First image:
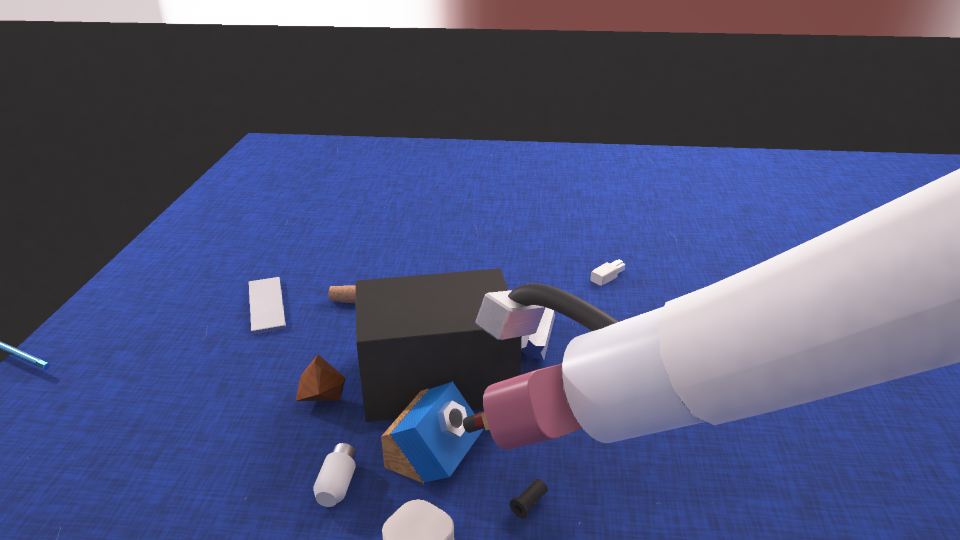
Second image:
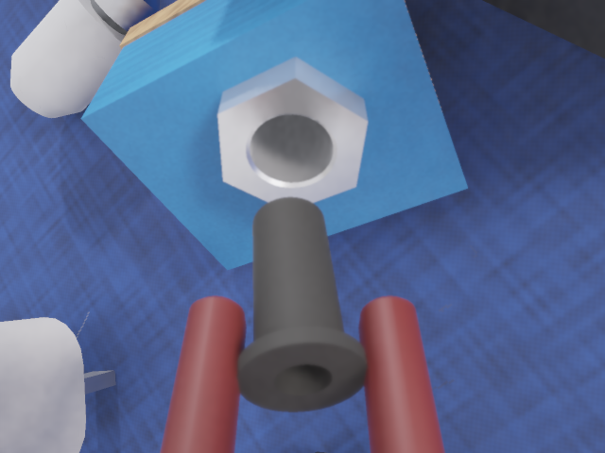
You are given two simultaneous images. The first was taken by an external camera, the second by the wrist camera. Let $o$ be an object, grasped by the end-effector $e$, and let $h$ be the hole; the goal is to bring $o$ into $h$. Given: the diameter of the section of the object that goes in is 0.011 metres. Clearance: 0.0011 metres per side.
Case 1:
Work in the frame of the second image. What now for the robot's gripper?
Tilt the object's back end 5° left and 3° to the far side, pivoting on its leading end. Shift the object 0.006 m to the near side. Then push it straight in.
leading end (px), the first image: (468, 425)
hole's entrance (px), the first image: (456, 418)
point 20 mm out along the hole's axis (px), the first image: (476, 412)
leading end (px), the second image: (288, 225)
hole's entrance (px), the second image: (291, 152)
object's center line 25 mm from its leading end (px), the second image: (302, 372)
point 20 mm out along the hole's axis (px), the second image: (288, 247)
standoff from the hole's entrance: 0.010 m
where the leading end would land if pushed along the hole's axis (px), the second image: (290, 184)
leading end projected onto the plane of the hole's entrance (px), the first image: (458, 427)
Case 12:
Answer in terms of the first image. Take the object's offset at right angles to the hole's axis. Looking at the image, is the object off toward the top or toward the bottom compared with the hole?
It's off toward the bottom of the image.
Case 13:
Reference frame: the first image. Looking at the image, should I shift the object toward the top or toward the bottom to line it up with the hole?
Shift it toward the top of the image.
